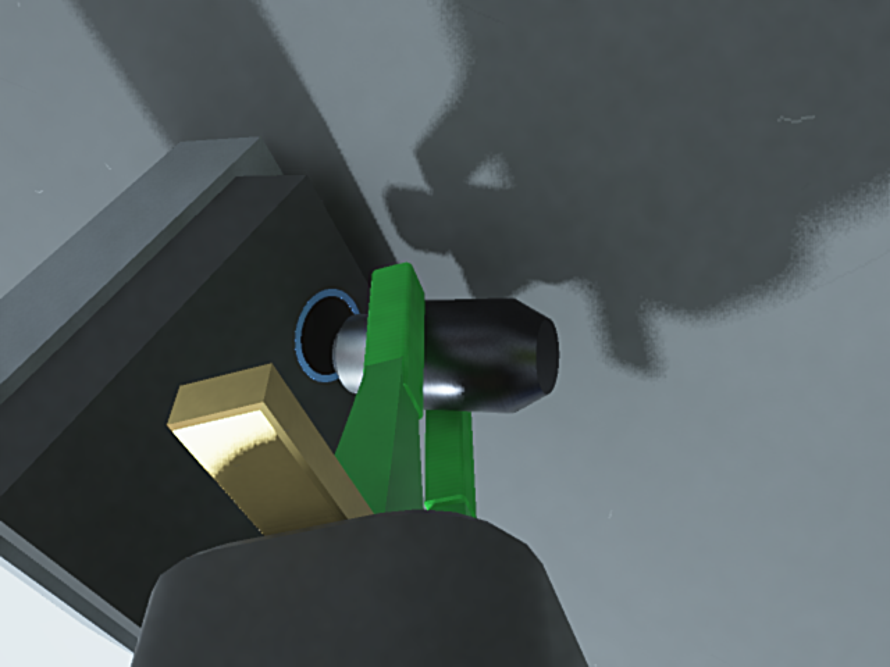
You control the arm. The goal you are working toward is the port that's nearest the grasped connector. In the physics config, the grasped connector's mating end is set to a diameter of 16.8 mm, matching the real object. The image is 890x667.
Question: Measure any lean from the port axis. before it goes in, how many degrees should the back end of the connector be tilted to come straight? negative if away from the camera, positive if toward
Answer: +9°
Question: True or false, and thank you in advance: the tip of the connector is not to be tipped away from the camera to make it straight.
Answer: False
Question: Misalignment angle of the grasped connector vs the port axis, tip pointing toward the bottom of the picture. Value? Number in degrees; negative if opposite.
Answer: 7
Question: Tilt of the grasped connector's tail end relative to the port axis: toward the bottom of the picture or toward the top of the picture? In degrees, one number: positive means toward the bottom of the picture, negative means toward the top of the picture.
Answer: -7
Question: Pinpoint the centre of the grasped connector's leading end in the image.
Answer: (347, 353)
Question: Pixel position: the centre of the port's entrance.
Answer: (329, 335)
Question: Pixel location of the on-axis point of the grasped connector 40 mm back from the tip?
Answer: (525, 355)
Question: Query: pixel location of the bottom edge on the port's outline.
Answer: (323, 375)
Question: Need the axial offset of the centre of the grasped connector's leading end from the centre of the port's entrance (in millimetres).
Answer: 6 mm
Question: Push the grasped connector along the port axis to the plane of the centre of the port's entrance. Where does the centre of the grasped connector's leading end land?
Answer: (328, 350)
